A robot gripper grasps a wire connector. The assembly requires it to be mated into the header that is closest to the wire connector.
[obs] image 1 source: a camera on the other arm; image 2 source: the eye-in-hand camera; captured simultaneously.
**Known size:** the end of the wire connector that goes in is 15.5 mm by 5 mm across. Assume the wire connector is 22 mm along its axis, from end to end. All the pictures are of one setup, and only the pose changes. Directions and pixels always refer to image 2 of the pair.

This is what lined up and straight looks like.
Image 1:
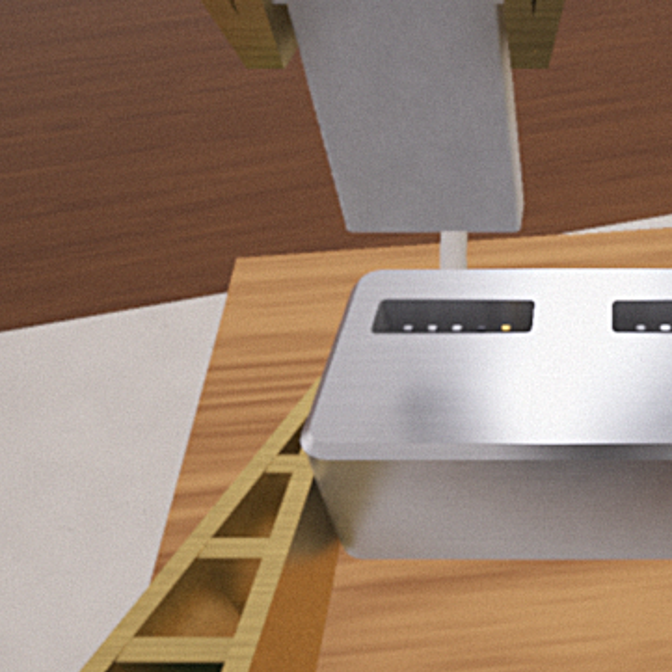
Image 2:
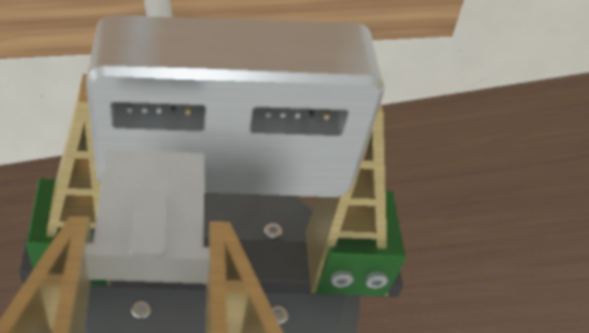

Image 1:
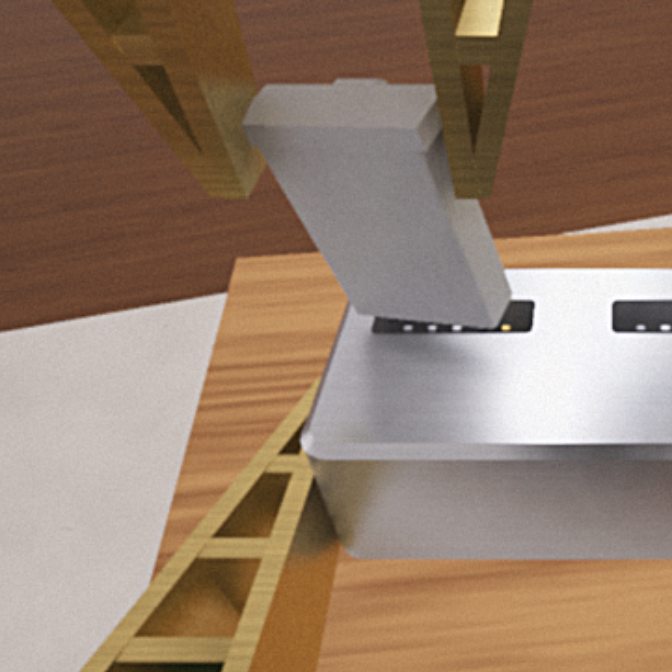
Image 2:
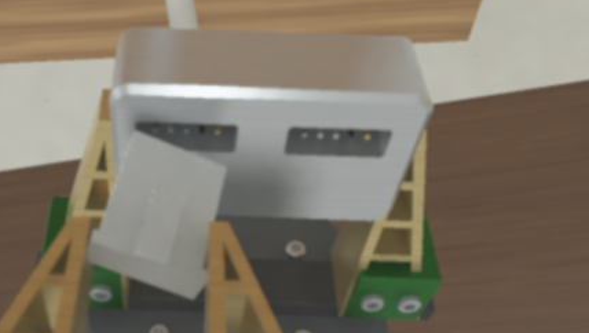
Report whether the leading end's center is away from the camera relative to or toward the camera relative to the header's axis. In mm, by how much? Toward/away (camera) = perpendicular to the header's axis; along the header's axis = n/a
Away, 1.7 mm
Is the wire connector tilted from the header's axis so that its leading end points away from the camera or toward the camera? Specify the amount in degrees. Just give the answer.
Toward, 6 degrees
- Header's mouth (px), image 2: [186, 137]
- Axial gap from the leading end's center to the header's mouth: 2.8 mm

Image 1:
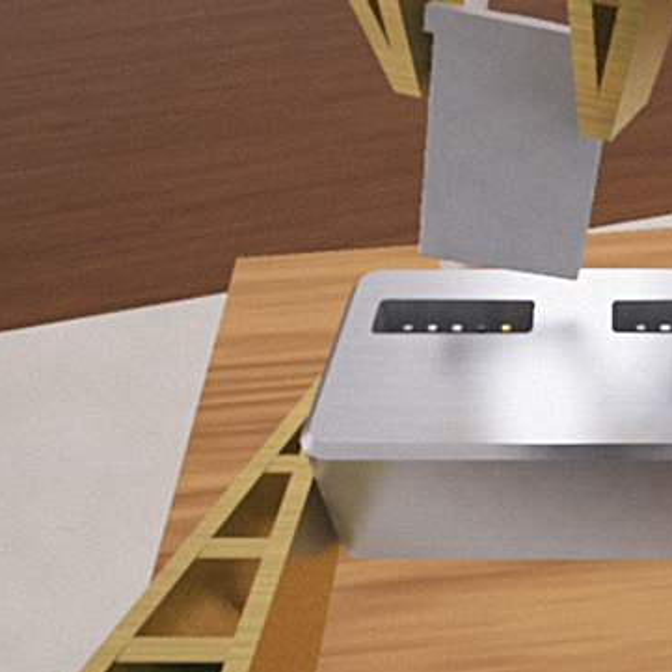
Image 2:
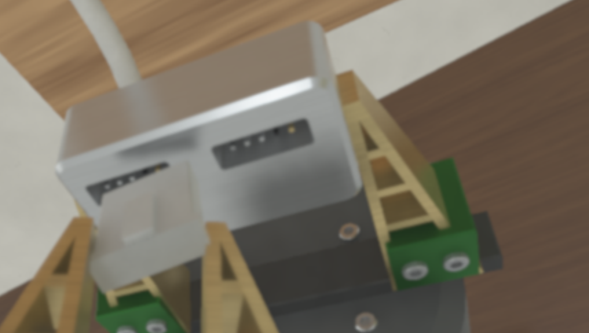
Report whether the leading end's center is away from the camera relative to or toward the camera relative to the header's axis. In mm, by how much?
Toward, 4.4 mm
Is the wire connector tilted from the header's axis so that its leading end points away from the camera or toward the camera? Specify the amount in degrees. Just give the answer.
Away, 20 degrees
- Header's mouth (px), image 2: [131, 185]
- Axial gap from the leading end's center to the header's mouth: 5.0 mm
